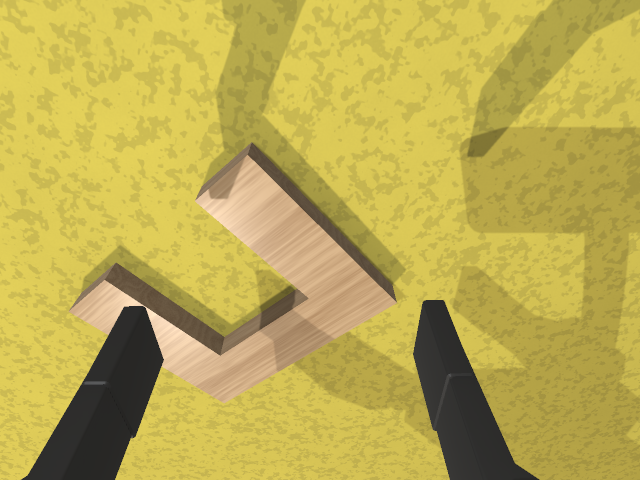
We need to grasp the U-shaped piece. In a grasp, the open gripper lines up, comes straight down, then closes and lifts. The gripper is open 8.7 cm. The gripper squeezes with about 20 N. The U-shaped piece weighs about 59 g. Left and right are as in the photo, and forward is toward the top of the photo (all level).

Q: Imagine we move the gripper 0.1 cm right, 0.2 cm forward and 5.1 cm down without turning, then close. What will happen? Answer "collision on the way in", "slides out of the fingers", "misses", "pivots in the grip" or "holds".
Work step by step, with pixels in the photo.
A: Open fingertips: (194, 241) and (393, 237)
Their height above the table: 0.8 cm
Way in: clear.
The fingers overlap it by 0.4 cm from their tips.
Width at the pads: 5.8 cm
Once gripped, the pads press on it head-on.
Weight: about 59 g
Center of mass: (247, 307), 4.8 cm horizontally from the middle of where it's gripped
The pads can hold that.
Answer: holds
